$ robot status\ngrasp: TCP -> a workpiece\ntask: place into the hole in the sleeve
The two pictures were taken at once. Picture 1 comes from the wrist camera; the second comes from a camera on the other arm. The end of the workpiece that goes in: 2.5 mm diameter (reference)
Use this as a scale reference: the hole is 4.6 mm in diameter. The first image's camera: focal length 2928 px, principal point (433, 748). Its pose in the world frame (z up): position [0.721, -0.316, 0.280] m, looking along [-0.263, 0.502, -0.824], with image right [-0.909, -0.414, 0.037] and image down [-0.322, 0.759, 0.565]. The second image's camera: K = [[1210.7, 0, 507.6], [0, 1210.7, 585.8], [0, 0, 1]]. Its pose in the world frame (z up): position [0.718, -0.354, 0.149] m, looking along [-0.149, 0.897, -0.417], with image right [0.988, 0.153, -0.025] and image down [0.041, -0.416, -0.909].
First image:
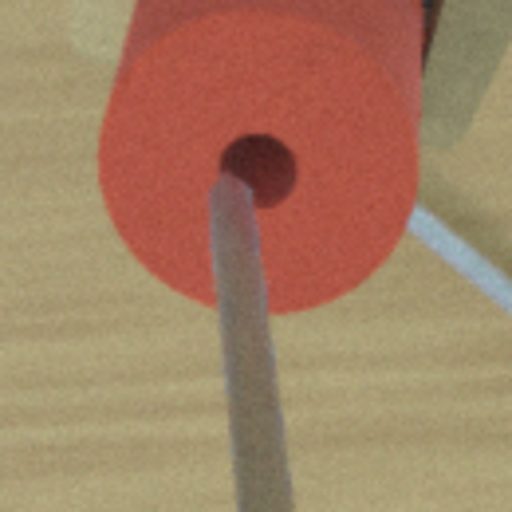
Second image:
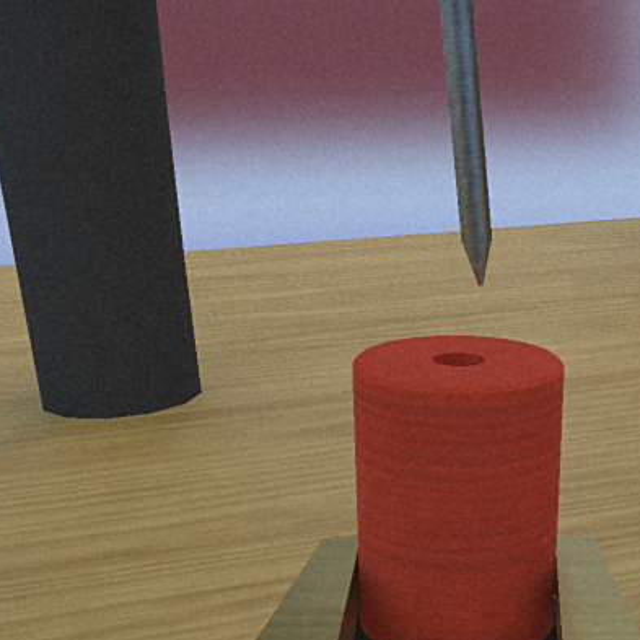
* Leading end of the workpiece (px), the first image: (227, 174)
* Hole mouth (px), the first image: (257, 171)
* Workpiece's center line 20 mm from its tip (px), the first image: (244, 323)
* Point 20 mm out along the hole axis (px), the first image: (236, 321)
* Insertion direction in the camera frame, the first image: [0.01, -0.55, 0.84]
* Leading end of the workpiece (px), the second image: (480, 285)
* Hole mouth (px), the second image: (458, 359)
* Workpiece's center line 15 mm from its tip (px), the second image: (463, 91)
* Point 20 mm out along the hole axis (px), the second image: (460, 112)
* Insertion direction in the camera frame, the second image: [-0.02, 0.91, 0.42]
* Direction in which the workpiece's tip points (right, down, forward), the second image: [0.08, 0.88, 0.47]
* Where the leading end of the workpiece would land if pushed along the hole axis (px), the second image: (479, 366)
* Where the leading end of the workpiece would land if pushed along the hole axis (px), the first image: (235, 128)
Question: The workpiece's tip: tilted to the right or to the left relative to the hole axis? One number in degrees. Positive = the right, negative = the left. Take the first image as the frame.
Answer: -5.8
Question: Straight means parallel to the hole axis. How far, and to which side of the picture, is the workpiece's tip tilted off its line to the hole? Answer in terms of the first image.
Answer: 5.8° to the left
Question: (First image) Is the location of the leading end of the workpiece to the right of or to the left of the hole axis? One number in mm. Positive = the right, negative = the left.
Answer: -2
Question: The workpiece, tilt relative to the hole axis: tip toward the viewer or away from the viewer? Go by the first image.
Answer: Away
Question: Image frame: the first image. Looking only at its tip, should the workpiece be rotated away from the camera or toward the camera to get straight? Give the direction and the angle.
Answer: Toward the camera, 2.3°
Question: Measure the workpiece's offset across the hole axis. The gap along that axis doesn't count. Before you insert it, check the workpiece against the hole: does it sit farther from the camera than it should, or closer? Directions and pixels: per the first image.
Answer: Closer
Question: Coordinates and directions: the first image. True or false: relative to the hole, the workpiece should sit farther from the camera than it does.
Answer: True
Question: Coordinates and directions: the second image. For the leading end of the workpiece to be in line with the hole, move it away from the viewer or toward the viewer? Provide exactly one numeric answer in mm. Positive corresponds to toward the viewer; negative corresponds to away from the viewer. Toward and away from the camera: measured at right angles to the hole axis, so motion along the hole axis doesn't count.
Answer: -2
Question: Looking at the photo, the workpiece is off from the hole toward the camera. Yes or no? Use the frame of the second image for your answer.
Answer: Yes
